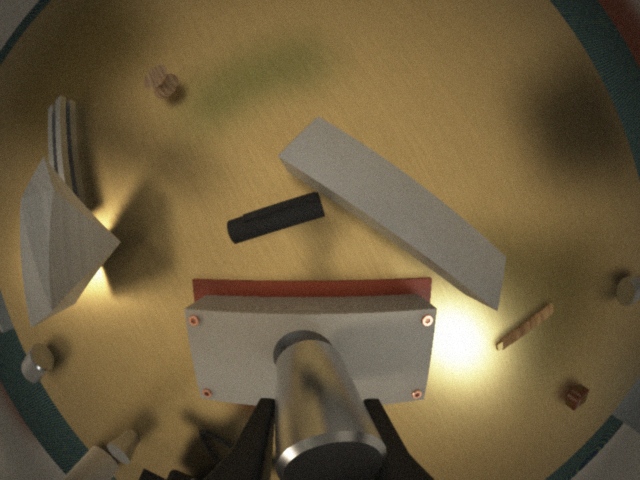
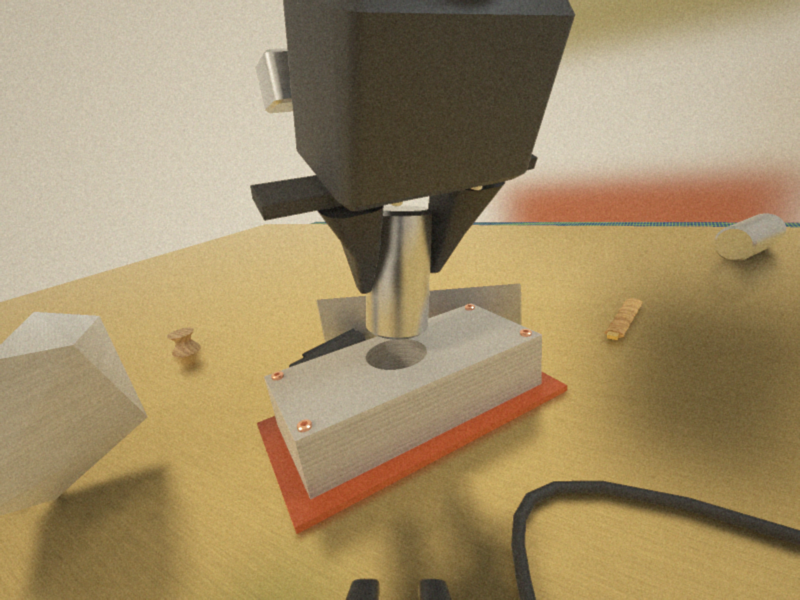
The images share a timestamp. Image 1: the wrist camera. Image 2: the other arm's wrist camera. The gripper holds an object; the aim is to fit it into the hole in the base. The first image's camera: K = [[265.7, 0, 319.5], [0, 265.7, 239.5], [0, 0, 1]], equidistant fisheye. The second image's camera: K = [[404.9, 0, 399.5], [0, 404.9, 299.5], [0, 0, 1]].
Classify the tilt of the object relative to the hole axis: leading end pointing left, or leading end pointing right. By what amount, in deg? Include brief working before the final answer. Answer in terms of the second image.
Leading end at (397, 328)
50 mm back along its center line: (398, 227)
If it were straight, that would be at (383, 229)
The difference has a component of 14.9 px right
At about 2.2 px/mm, that's 14.9 / 2.2 = 6.8 mm
Its rear end leans asin(6.8 / 50) = 8° that way, so its leading end points left
=> 8° left

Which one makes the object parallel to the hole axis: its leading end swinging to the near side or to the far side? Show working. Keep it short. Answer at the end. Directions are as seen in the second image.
If it were straight, the object would be seen about 64° from end-on
It's seen about 68° from end-on
Its rear end leans 68 - 64 = 4° to the far side, so its leading end points to the near side
=> far side

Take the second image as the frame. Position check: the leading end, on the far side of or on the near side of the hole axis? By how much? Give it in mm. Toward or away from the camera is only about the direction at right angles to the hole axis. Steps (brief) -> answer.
The second image: leading end at (397, 328), hole at (396, 353)
The first image: leading end at (309, 367), hole at (304, 358)
Let g be the gap along the axis, d the offset away from the second image's camera, and s the offset to the right in the second image
s ≈ 2.1 mm
In the second image it looks 11.9 mm out along the axis: 0.87 g + 0.48 d = 11.9
In the first image it looks 4.2 mm out along the axis: 0.49 g - 0.83 d + 0.27 s = 4.2
Solving: g = 12.1 mm, d = 2.8 mm
=> 2.8 mm to the far side
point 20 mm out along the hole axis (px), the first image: (301, 380)
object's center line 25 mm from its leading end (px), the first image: (316, 401)
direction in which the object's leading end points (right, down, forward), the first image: [-0.14, -0.07, 0.99]
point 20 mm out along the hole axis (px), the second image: (391, 317)
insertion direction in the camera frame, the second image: [0.12, 0.92, 0.37]
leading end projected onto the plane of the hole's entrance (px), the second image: (399, 350)
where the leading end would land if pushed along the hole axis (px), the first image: (310, 355)

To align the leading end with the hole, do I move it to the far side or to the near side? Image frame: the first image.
far side

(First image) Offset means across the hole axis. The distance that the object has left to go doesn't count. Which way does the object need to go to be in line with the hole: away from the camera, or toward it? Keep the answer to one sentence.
It needs to go away from the camera.
